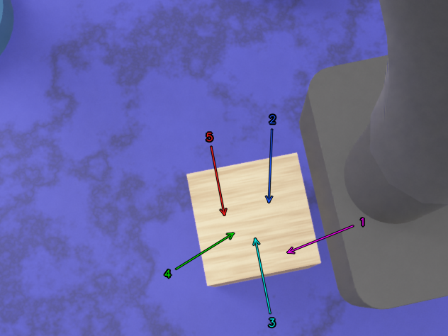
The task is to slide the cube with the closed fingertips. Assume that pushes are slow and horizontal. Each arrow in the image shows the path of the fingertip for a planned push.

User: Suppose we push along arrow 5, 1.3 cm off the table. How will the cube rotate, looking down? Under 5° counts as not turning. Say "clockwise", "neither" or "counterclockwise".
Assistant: counterclockwise

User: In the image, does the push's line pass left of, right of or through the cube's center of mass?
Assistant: Left of it

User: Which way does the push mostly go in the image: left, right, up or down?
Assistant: down

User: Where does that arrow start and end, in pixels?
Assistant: From [211, 146] to [224, 214]
